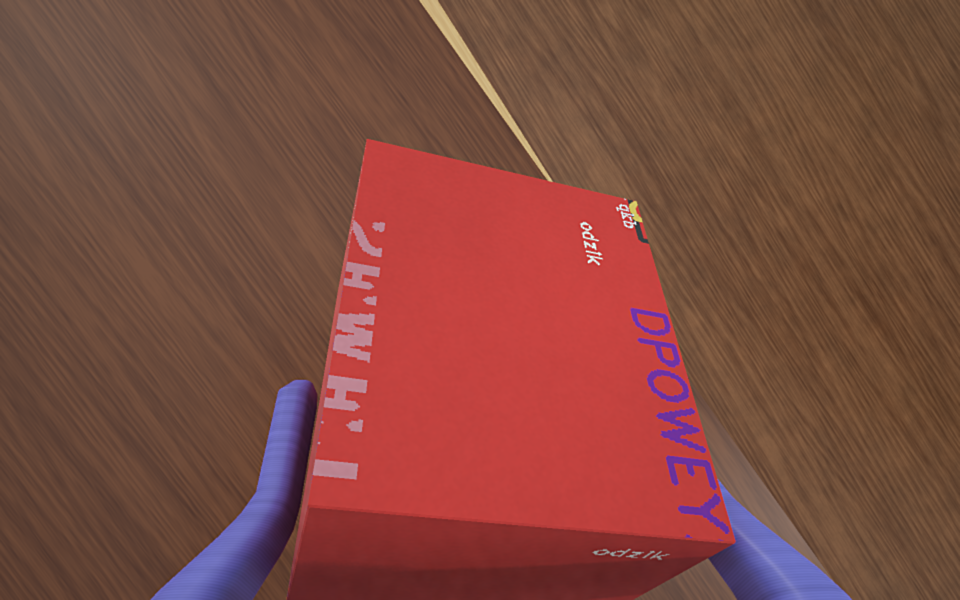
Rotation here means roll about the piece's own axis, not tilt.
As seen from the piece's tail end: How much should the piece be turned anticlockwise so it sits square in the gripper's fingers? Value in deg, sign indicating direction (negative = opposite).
+18
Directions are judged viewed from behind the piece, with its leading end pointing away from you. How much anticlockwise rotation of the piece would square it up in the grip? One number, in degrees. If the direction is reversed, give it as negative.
+18
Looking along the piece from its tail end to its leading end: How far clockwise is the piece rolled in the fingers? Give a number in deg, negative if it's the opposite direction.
+18
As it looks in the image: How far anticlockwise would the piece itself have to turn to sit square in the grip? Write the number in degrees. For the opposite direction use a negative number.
+18
